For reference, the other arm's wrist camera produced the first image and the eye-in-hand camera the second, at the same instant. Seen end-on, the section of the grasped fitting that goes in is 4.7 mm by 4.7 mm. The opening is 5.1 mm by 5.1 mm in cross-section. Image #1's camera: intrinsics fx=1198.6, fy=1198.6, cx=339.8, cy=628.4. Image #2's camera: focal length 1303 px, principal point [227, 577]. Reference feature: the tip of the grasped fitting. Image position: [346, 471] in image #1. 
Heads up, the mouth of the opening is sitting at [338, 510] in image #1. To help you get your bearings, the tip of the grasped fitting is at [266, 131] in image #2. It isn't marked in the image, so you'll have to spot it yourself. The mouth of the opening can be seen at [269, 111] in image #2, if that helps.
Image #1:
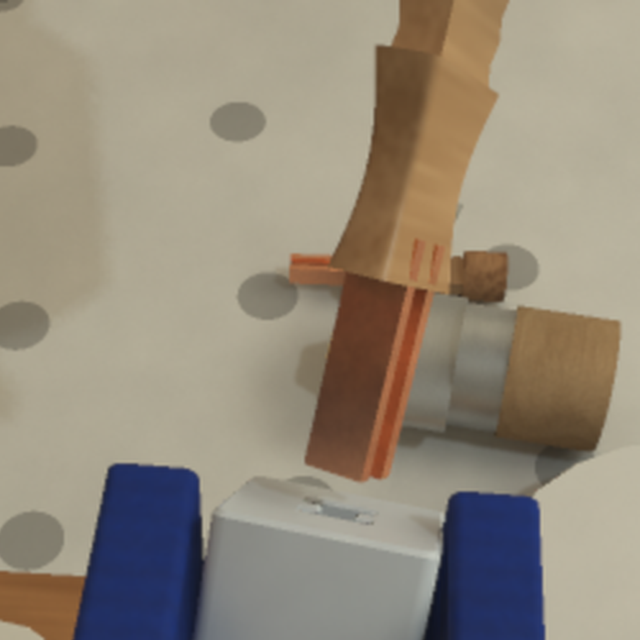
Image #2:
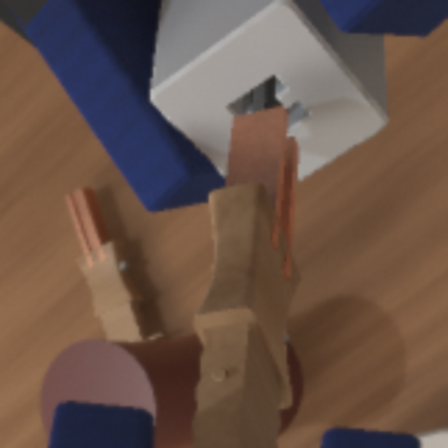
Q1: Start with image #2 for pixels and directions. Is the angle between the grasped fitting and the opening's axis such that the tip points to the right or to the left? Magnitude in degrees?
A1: Right, 2°
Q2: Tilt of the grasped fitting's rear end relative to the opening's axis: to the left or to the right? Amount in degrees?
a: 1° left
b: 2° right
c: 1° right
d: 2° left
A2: d
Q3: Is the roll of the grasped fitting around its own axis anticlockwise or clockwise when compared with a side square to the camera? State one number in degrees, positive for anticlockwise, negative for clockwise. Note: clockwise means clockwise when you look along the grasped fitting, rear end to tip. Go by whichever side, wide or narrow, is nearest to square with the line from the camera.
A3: 22
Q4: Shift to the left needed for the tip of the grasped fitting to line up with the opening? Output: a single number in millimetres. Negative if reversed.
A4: -0.2
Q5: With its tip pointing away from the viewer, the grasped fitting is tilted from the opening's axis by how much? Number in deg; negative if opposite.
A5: -2
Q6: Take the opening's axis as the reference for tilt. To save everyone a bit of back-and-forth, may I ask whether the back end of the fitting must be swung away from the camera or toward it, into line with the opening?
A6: Toward
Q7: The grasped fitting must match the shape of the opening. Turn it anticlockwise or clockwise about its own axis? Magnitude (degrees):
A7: Anticlockwise, 21°
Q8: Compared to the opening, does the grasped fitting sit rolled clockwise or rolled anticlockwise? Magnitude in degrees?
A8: Clockwise, 21°
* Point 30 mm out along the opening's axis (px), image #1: [419, 66]
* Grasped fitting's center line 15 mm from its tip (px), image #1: [396, 259]
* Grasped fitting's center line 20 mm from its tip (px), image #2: [250, 296]
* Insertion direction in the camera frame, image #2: [0.04, -0.82, 0.57]
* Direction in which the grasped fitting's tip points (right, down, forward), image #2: [0.08, -0.84, 0.54]
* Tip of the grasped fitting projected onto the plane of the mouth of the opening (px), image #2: [267, 111]
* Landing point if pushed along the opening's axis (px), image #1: [339, 511]
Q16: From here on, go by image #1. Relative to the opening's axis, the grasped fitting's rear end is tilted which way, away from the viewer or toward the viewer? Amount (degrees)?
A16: 0°
